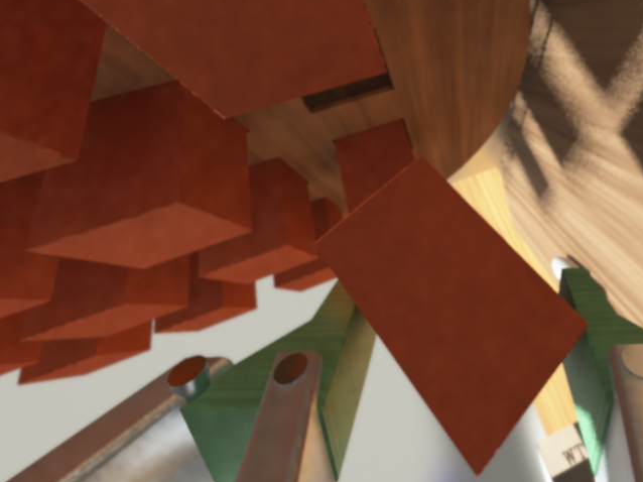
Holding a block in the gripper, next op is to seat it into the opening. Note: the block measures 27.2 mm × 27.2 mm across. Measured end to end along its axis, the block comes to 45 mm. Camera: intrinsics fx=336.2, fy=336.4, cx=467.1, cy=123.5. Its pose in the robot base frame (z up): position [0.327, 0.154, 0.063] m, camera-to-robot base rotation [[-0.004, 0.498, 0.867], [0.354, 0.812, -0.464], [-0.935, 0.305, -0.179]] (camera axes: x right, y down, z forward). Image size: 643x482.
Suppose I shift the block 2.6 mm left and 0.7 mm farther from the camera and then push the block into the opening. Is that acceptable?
No. Tilt the block's back end 23° left and 5° farther from the camera, pivoting on its tip. Then make that move, and push it straight in.

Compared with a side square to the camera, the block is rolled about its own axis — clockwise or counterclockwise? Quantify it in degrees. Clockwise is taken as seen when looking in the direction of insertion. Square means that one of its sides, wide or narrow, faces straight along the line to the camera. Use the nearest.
clockwise, 1°

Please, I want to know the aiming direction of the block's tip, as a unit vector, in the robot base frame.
[0.01, -0.92, 0.40]

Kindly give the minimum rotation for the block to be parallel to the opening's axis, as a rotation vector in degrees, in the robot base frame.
[23, 0, -1]

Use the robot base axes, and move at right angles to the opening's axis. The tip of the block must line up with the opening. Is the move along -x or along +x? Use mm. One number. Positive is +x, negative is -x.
+0.3
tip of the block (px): [384, 214]
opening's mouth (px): [340, 75]
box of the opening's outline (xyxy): [266, 28, 394, 113]
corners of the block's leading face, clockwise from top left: [312, 243], [421, 154], [432, 194], [354, 264]
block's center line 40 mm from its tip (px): [506, 358]
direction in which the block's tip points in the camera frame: [-0.70, -0.62, 0.37]
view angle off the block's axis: 69°
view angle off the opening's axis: 48°
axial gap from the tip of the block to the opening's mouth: 46.4 mm
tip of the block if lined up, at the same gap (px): [374, 218]
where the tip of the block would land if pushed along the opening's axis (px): [348, 72]
